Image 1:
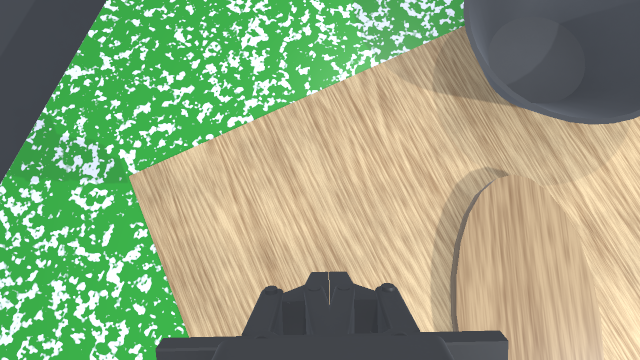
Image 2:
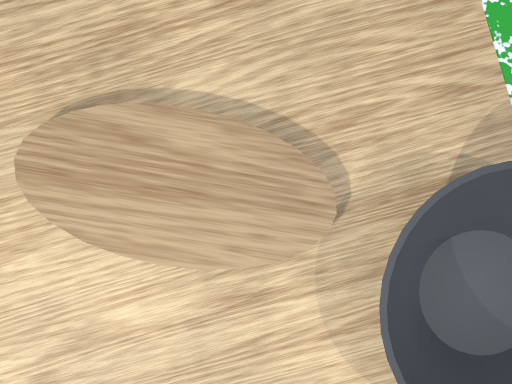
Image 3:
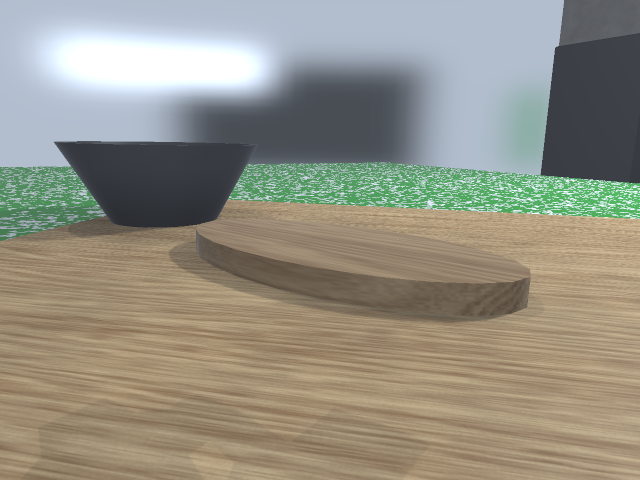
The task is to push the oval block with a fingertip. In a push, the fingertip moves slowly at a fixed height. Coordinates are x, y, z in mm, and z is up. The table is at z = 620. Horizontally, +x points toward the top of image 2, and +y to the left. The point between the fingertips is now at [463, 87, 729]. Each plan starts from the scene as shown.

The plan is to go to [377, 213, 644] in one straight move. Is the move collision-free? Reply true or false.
true

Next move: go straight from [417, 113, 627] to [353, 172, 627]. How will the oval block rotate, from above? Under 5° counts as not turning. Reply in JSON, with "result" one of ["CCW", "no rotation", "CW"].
{"result": "CCW"}

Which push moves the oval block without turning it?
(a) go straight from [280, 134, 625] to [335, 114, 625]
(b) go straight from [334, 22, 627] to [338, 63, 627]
(b)

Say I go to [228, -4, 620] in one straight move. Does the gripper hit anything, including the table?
Yes
